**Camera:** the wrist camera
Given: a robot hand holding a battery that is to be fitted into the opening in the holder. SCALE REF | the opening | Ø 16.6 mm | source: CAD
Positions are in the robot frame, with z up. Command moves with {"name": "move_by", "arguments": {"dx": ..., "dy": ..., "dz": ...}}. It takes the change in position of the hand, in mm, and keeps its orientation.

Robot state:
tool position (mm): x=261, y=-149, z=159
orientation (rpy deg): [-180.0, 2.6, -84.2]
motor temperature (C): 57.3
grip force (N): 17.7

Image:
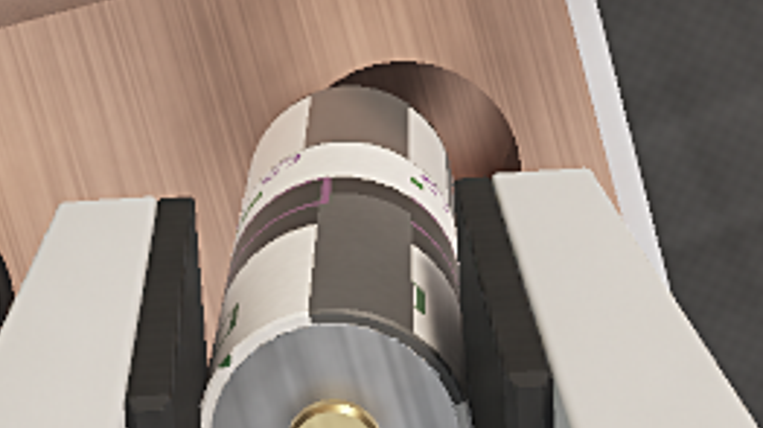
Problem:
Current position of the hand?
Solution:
x=261, y=-149, z=159

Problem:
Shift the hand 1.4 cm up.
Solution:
{"name": "move_by", "arguments": {"dx": 0, "dy": 0, "dz": 14}}
